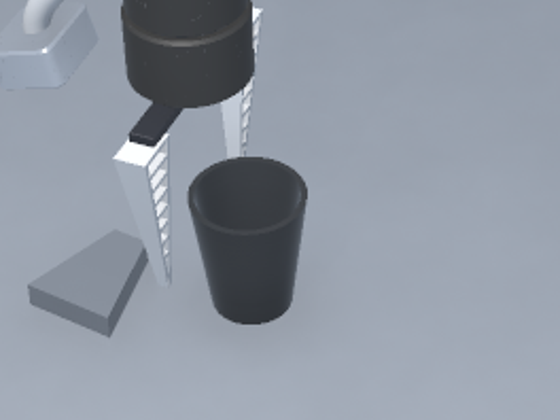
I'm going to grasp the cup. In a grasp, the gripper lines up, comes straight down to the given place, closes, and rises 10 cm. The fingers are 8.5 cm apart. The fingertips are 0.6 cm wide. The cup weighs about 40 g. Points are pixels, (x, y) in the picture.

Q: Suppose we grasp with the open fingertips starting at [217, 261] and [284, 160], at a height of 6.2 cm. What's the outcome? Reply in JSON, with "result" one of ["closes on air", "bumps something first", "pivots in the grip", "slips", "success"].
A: {"result": "success"}
